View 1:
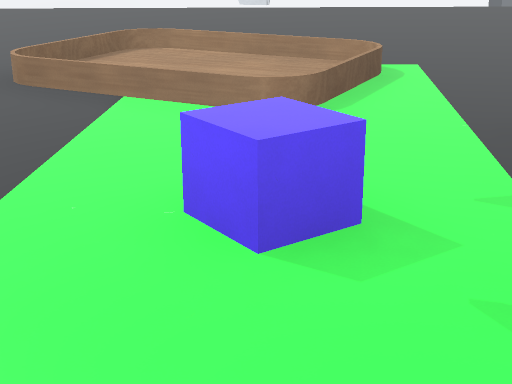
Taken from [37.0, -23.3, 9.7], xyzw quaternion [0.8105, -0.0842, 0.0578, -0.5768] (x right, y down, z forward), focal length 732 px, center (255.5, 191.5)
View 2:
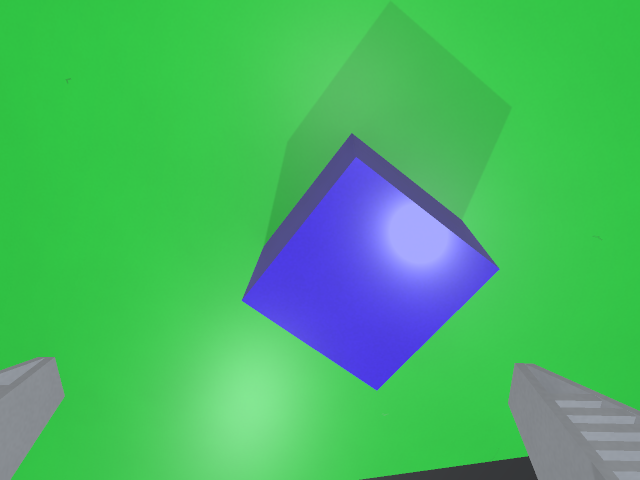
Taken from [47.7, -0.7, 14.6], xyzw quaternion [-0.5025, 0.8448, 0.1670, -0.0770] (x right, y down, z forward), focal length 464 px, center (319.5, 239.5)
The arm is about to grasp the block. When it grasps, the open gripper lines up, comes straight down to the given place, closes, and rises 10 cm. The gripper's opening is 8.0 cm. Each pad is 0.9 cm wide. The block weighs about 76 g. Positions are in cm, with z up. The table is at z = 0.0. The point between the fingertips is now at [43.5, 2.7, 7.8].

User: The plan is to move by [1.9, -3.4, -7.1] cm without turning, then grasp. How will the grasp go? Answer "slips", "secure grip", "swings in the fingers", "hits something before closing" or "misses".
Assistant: slips

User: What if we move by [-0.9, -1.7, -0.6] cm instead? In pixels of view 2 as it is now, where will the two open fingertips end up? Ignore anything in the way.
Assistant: [178, 356] and [606, 361]

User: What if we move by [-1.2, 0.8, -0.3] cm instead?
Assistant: [77, 427] and [490, 435]
